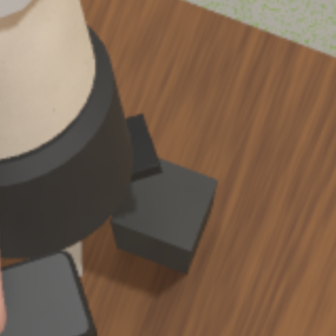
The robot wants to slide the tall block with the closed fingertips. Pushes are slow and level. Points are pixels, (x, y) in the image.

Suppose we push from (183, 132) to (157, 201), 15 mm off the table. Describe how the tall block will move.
It slides, and turns counterclockwise by about 20° (seen from above).
